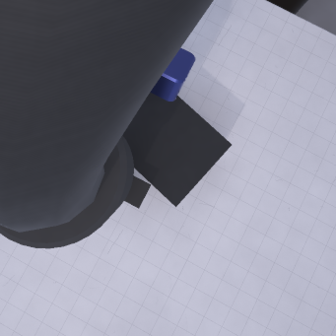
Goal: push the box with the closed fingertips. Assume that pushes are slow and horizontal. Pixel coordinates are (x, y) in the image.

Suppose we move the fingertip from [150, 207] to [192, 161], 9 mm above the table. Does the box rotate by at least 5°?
Yes.
